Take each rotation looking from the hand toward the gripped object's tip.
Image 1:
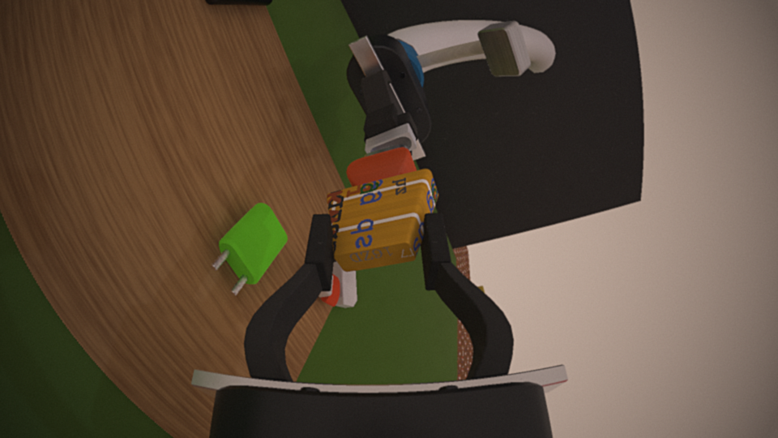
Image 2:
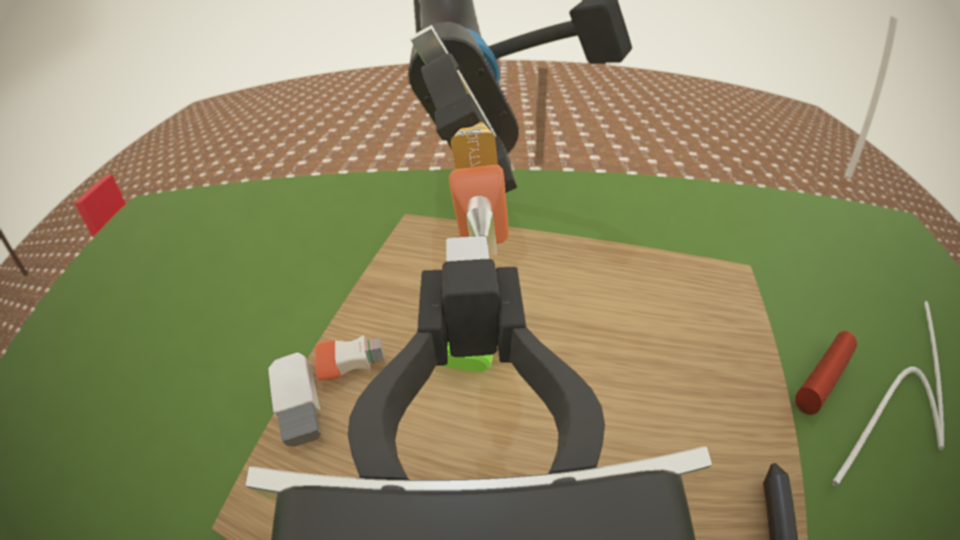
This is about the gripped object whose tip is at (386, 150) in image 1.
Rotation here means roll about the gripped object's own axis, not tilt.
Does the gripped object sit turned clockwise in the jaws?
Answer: No

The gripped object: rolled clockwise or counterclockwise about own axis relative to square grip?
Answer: Counterclockwise
